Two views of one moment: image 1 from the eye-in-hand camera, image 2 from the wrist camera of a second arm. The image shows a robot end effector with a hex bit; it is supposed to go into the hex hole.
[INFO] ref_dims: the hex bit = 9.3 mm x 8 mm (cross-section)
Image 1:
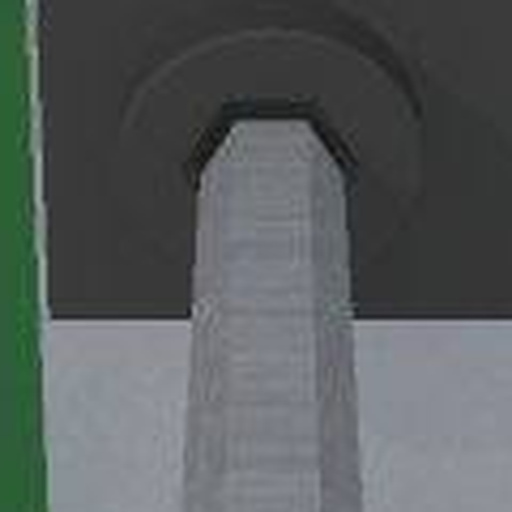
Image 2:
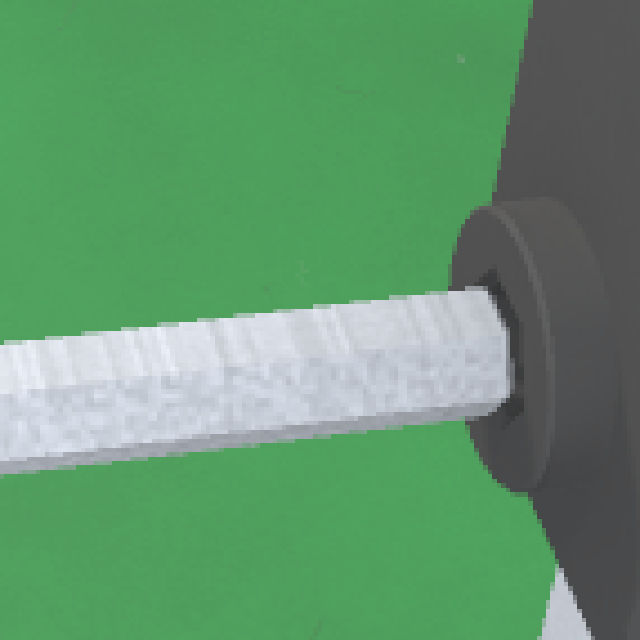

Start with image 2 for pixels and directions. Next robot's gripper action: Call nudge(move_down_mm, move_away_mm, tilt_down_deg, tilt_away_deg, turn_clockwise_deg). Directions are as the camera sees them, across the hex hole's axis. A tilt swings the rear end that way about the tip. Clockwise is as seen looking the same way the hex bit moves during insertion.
nudge(-0.1, 0.0, 0, 0, 0)
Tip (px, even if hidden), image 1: (271, 171)
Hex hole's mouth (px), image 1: (270, 169)
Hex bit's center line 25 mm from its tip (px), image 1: (272, 436)
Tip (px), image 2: (493, 351)
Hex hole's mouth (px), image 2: (495, 350)
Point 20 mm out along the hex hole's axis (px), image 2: (216, 384)
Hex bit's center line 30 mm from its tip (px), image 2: (71, 401)
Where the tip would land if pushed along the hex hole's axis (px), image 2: (495, 351)
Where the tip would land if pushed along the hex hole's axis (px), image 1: (271, 170)
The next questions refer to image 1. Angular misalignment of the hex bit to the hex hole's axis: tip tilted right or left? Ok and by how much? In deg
0 deg
